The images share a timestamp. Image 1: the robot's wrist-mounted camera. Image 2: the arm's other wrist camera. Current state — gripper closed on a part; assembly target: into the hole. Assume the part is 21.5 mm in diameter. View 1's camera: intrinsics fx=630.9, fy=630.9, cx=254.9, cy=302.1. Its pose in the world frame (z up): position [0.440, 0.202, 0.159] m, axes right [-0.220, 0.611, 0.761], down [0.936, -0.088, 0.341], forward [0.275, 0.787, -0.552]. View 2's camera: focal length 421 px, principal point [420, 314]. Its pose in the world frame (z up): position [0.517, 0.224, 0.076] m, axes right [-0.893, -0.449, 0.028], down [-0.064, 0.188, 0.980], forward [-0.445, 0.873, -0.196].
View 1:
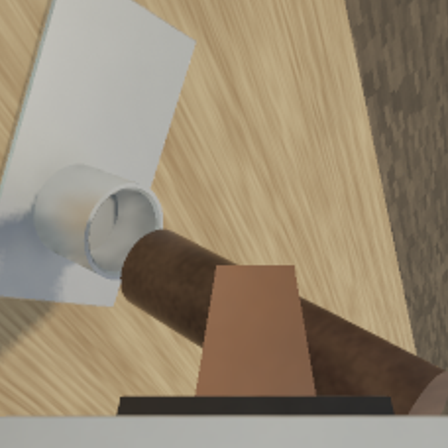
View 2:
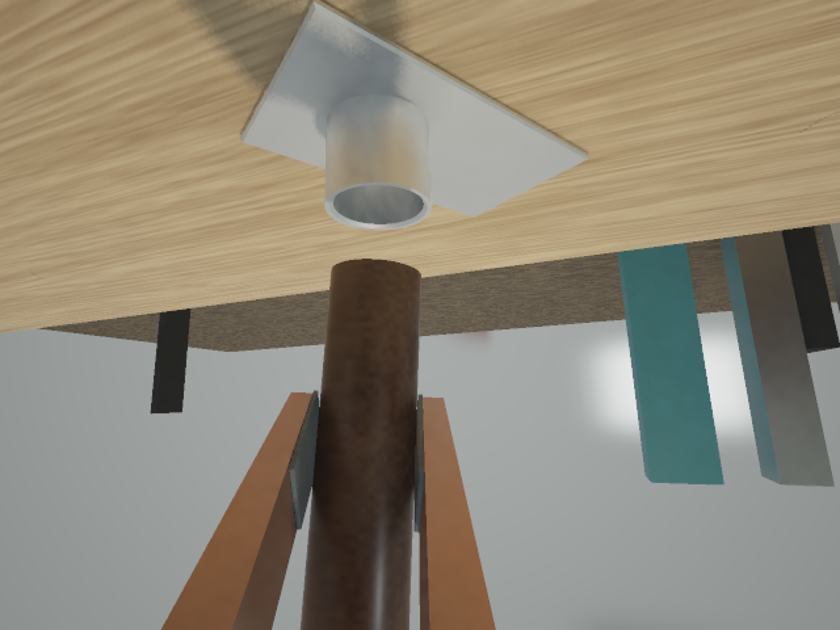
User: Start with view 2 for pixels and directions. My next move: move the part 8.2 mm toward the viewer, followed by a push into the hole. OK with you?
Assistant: Not yet. That move goes the wrong way. Tilt the part's back end 4° to the right, pivoting on its tip. Move the part 8.2 mm away from the viewer. Then guide it straight in.
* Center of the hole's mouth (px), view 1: [126, 232]
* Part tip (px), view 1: [153, 268]
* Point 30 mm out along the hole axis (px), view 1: [201, 265]
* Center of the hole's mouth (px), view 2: [378, 209]
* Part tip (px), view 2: [376, 274]
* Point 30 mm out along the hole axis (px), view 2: [379, 319]
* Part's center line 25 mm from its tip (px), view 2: [370, 380]
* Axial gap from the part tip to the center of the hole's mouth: 20.7 mm
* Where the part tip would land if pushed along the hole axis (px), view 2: [376, 194]
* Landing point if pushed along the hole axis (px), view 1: [103, 245]

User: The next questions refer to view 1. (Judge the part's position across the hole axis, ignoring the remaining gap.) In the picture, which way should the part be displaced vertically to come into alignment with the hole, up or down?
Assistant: Up

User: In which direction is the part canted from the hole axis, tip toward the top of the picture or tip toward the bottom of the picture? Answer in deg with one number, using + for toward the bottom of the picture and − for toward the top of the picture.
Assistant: -4
